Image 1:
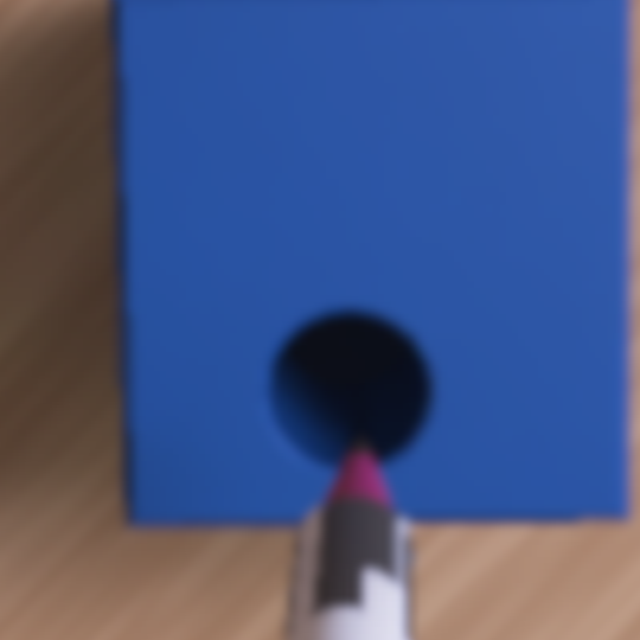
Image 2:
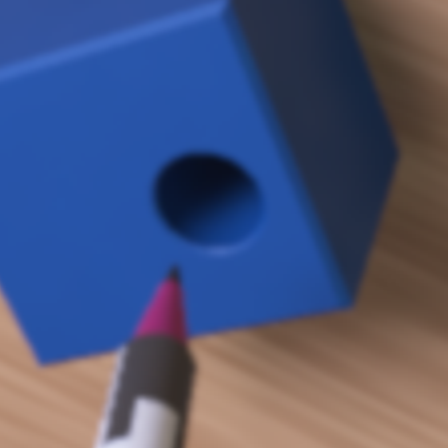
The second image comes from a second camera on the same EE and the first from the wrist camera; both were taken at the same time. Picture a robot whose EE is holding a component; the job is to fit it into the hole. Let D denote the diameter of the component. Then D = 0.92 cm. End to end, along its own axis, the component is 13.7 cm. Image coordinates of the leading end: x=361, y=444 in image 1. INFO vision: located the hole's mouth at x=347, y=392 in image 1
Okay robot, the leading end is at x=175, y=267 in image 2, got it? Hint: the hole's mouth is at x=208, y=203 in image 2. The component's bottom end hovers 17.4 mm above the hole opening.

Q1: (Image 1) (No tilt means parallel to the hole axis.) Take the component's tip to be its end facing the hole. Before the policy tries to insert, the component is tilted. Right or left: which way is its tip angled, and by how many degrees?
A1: Right, 2 degrees
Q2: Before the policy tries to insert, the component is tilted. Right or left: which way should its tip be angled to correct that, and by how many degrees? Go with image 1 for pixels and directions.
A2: Left, 2 degrees
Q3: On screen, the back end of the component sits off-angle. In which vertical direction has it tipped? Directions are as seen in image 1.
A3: Down
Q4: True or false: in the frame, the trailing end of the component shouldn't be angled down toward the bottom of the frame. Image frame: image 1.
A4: True
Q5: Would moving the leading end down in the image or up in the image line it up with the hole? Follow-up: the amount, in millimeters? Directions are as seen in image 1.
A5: Up, 1 mm
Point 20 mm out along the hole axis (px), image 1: x=350, y=445
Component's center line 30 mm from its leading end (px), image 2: x=147, y=416
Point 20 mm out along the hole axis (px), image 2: x=168, y=285
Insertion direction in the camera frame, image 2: [0.33, -0.57, 0.76]
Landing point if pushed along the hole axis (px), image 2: x=209, y=196
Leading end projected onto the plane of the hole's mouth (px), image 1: x=358, y=398
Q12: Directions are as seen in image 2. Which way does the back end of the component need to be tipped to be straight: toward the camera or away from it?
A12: The back end needs to be tipped away from the camera.
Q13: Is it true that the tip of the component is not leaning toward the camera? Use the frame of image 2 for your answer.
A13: Yes
